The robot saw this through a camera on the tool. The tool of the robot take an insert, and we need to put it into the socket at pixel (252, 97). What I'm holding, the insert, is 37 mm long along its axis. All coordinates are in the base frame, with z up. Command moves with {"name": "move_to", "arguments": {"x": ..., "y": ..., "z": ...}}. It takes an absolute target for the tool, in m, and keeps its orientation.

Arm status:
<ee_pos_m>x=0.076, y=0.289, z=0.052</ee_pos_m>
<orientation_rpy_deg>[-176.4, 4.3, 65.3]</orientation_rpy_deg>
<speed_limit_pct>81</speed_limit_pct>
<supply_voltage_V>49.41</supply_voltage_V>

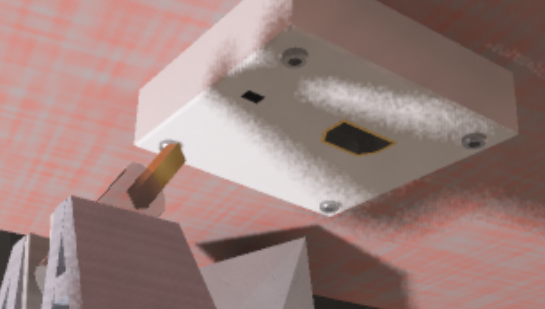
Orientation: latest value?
[-176.4, 4.3, 65.3]

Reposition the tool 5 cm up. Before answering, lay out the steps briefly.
Now at x=0.076, y=0.289, z=0.052
Move by x=0.000, y=0.000, z=0.050
x: 0.076 + 0.000 = 0.076
y: 0.289 + 0.000 = 0.289
z: 0.052 + 0.050 = 0.102
Final answer: {"name": "move_to", "arguments": {"x": 0.076, "y": 0.289, "z": 0.102}}
